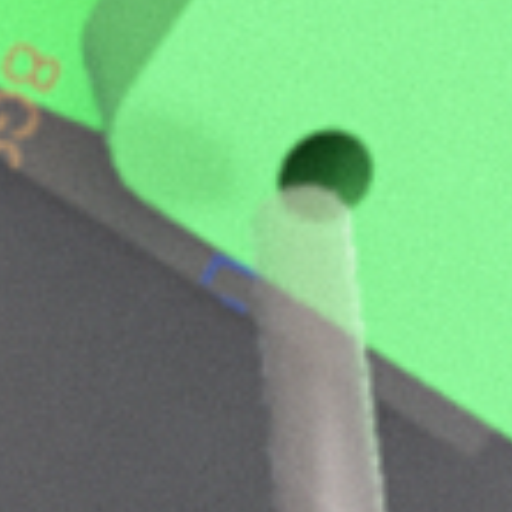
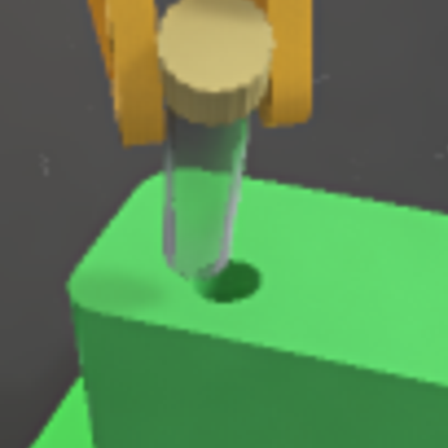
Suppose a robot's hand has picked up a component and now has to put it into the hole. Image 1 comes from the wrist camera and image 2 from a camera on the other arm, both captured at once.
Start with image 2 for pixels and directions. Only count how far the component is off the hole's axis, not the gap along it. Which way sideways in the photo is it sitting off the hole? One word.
left
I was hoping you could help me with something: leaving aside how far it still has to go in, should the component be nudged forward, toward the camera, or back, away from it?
back
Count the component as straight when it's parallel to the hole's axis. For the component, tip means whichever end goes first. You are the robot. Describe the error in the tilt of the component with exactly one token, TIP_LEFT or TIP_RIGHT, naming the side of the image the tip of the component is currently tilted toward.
TIP_LEFT
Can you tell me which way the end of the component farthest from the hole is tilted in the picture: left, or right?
Right
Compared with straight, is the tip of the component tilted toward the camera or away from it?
The tip is tilted 35° away from the camera.
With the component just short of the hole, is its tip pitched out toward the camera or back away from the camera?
Back away from the camera
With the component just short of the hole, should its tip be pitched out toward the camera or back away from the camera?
Out toward the camera
